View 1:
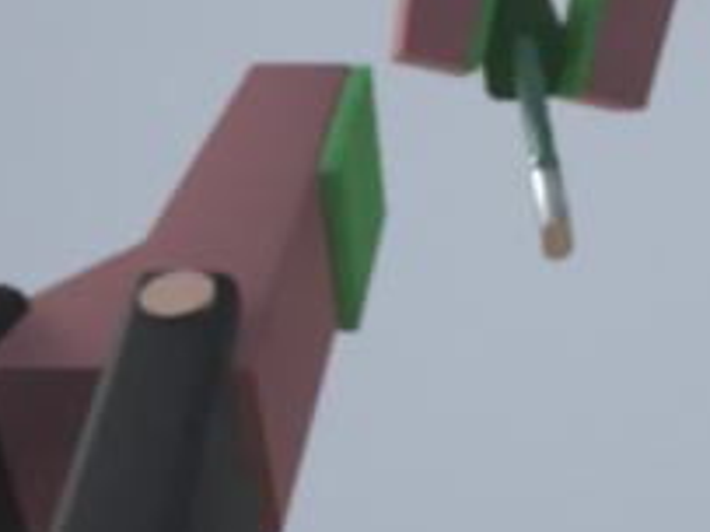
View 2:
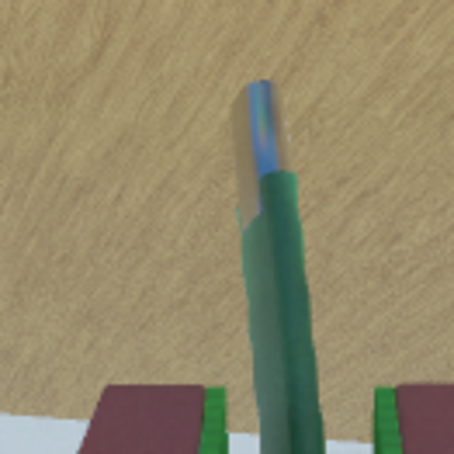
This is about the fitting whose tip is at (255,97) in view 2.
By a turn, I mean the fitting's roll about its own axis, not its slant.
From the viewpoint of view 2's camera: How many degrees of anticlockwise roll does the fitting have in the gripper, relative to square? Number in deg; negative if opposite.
-19.4

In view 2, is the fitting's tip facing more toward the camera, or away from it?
Away

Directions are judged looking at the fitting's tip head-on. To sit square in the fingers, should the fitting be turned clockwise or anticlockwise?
Clockwise
